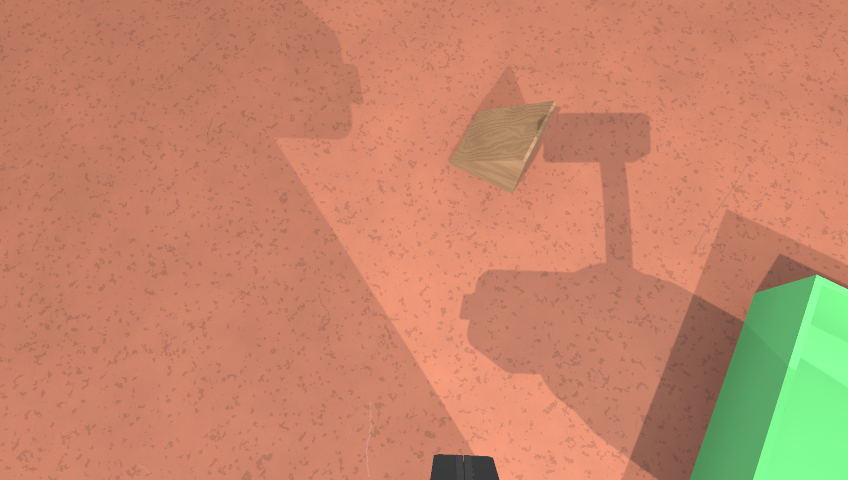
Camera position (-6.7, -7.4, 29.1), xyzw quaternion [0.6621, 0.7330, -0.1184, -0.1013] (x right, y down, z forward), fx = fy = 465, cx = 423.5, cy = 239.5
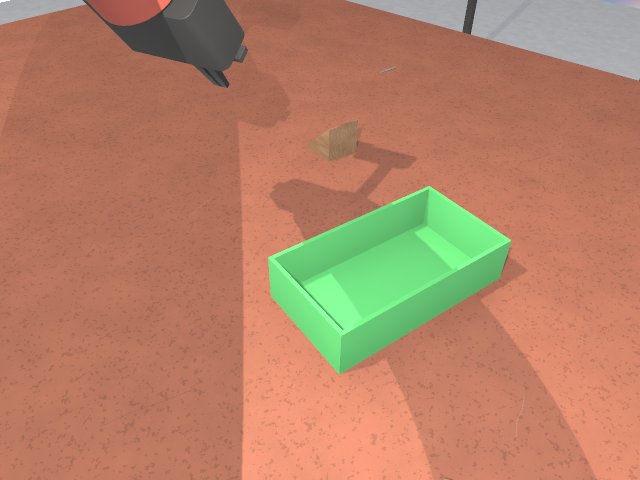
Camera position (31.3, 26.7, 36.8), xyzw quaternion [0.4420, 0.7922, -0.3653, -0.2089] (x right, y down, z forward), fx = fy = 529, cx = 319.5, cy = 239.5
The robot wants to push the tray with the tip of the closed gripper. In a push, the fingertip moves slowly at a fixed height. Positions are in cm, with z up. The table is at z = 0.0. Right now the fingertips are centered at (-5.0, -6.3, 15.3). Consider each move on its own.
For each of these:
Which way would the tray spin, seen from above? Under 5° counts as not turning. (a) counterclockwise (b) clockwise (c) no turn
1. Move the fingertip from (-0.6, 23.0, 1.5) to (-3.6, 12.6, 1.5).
c
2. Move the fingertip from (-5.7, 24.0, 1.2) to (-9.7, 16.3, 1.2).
a
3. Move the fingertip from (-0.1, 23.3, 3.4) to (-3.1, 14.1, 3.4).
c
